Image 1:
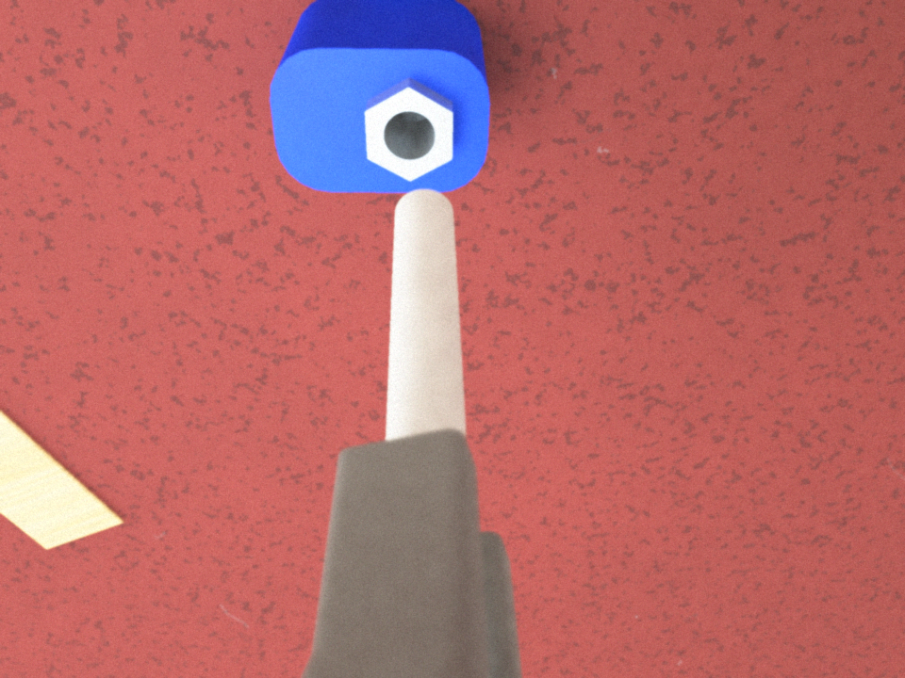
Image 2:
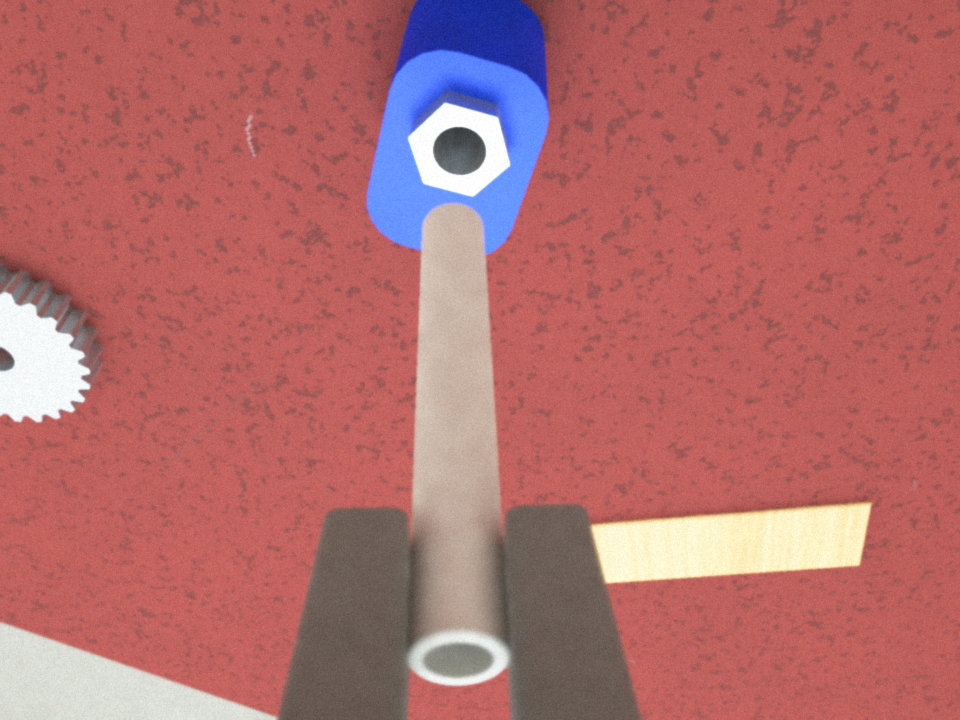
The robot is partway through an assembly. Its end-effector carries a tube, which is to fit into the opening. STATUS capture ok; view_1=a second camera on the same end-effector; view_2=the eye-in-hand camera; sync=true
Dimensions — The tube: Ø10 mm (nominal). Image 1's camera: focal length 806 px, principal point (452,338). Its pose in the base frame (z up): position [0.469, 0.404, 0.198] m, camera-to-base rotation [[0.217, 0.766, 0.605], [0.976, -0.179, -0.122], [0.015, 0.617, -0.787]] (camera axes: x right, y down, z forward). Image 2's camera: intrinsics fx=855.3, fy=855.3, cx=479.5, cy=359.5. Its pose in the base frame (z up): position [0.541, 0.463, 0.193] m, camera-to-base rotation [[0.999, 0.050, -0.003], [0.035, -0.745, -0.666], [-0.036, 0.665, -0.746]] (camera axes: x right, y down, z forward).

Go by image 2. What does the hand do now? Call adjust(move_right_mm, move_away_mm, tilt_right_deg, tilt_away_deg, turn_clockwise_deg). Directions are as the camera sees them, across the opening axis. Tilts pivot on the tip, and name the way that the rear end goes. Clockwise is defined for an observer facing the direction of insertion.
adjust(-0.4, 3.4, -4, 0, 0)
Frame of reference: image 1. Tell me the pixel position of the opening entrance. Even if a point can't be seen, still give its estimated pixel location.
(409,136)
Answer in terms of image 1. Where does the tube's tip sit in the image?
(424,214)
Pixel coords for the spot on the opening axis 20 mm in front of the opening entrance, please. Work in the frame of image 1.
(406,181)
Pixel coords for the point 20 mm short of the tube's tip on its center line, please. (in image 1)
(425,286)
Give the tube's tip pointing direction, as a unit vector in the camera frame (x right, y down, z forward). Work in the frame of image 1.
[-0.03, -0.67, 0.75]
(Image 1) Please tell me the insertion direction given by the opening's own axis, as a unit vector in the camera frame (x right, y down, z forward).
[-0.01, -0.62, 0.79]
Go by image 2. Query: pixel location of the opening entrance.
(459,151)
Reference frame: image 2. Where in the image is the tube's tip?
(453,229)
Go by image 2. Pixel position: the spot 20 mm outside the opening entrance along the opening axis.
(453,206)
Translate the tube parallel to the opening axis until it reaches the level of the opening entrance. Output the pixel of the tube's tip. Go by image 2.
(463,135)
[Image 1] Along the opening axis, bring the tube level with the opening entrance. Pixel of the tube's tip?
(426,135)
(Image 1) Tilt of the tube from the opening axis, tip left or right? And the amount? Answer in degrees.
1.2 degrees left
